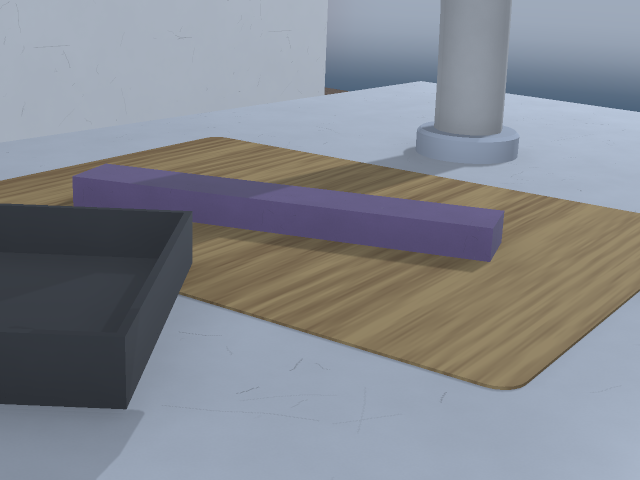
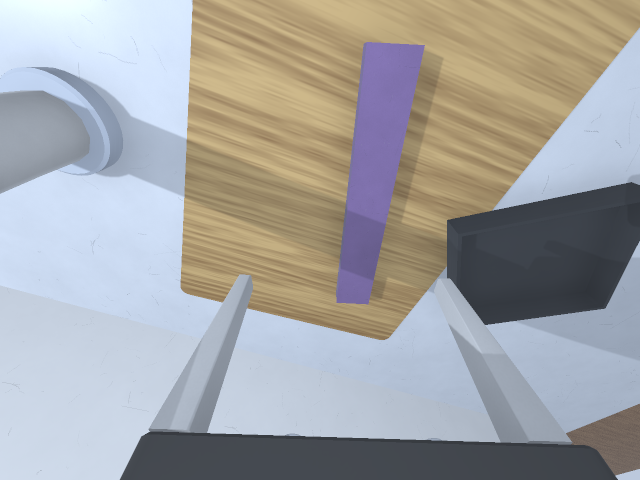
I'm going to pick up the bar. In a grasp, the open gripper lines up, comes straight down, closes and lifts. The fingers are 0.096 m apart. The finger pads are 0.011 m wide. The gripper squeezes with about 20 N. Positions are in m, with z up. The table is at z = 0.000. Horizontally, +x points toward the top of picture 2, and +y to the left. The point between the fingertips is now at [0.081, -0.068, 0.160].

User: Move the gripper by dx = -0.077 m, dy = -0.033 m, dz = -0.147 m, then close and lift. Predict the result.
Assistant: It's held firmly, and lifts cleanly.
